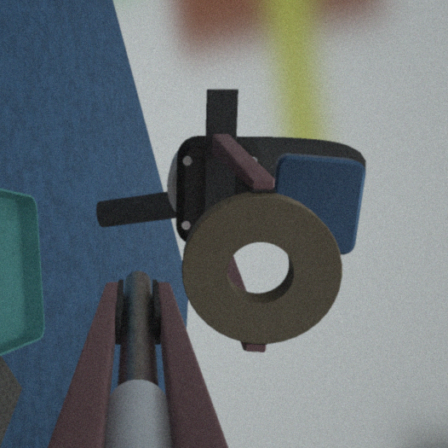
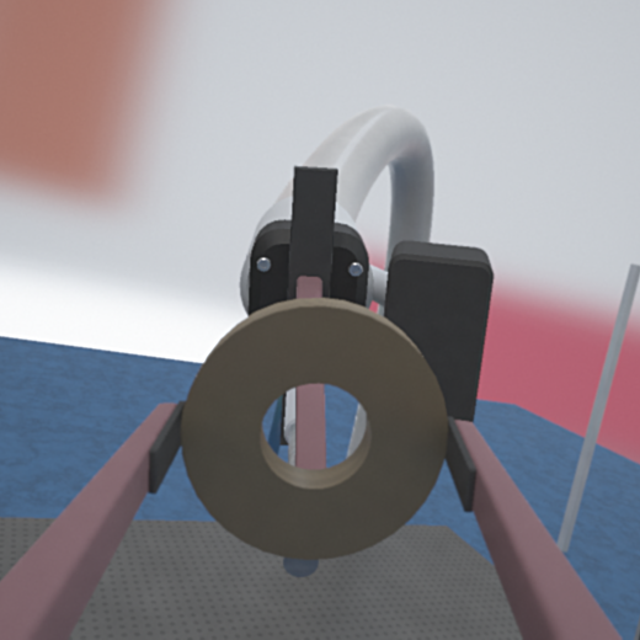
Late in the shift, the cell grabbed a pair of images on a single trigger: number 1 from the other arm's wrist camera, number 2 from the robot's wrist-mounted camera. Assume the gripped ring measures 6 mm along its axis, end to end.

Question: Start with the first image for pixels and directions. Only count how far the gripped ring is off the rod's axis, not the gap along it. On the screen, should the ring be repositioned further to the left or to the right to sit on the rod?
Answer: It should be repositioned further to the left.
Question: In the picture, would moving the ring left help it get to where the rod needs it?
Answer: Yes
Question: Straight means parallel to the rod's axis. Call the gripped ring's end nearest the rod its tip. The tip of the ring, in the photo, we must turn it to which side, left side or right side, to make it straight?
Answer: right
